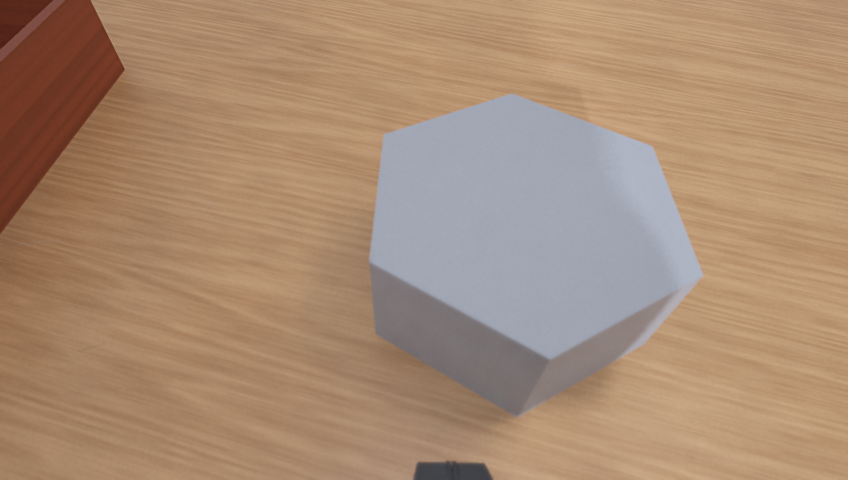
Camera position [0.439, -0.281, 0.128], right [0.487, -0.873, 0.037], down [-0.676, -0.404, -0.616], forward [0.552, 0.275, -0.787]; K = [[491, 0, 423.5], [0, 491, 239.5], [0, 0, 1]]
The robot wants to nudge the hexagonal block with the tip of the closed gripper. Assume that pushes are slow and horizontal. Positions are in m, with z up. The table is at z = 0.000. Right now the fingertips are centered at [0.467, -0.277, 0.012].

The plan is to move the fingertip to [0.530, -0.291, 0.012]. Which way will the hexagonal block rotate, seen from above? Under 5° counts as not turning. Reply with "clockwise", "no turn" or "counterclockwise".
counterclockwise

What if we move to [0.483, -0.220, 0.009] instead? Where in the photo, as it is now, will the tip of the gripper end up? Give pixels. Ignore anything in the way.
[289, 308]
